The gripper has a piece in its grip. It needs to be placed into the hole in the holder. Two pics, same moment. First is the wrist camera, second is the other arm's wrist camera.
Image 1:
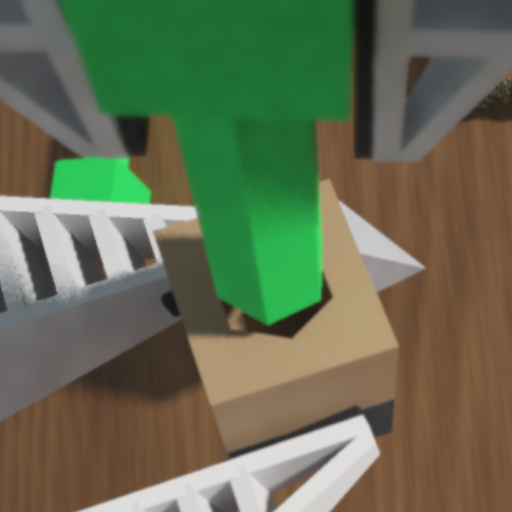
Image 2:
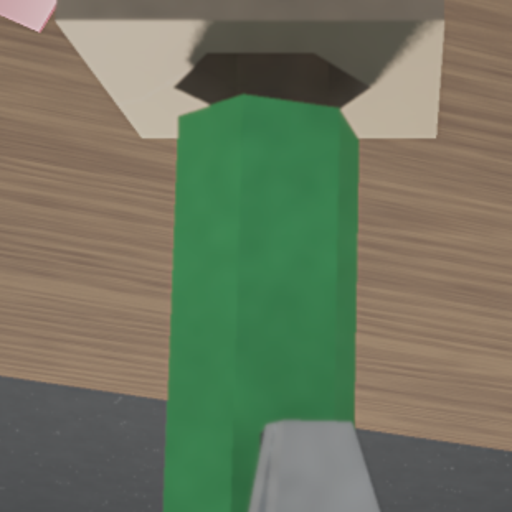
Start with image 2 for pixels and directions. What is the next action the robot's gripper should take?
Turn the piece 21° counterclockwise, as seen from its rear end. Then guide it straight in.
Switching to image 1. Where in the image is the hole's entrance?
(272, 287)
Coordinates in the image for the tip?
(270, 272)
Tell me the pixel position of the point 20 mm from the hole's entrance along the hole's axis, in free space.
(254, 170)
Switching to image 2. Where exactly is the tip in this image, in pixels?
(271, 128)
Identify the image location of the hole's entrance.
(272, 87)
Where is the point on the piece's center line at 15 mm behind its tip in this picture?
(265, 341)
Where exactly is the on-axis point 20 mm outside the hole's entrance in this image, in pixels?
(267, 371)
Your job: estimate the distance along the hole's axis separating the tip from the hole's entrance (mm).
2.9
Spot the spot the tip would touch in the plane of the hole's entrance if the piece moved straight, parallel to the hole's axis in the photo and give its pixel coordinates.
(272, 87)
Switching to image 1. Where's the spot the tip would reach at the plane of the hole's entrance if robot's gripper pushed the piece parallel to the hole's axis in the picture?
(273, 287)
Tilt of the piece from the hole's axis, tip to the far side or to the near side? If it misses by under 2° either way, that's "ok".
ok
